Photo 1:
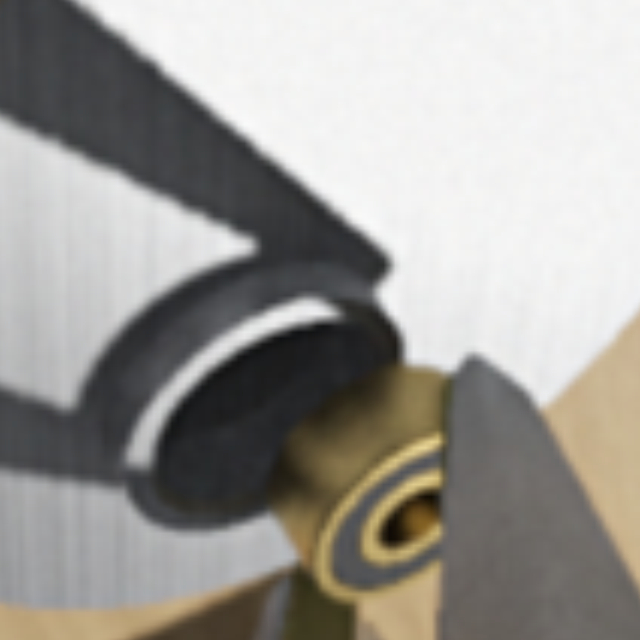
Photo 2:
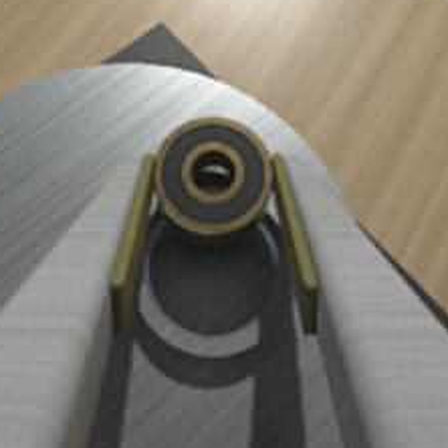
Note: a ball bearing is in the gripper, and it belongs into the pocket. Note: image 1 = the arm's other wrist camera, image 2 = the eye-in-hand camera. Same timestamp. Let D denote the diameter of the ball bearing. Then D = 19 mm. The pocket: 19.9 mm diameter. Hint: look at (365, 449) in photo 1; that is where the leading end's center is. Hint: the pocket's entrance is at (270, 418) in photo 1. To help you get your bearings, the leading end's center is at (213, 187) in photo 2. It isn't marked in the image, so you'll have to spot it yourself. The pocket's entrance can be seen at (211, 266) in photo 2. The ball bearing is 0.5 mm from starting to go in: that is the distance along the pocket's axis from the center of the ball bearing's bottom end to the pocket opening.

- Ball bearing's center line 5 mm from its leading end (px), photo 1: (395, 491)
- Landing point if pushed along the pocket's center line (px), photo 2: (213, 188)
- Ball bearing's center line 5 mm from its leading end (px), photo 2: (213, 178)
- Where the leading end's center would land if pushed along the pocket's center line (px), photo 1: (362, 444)
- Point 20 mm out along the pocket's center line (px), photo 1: (394, 616)
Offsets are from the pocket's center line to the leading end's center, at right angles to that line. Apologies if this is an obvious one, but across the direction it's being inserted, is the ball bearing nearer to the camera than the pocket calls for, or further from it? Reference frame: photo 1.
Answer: further
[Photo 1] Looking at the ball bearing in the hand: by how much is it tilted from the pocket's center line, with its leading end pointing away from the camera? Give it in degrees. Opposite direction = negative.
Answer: 2
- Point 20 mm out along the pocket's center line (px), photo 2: (216, 231)
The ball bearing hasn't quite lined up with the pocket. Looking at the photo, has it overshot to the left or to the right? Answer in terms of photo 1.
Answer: It has overshot to the right.
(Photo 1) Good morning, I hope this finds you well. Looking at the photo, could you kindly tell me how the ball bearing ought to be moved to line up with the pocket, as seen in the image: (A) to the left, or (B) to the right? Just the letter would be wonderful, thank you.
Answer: A
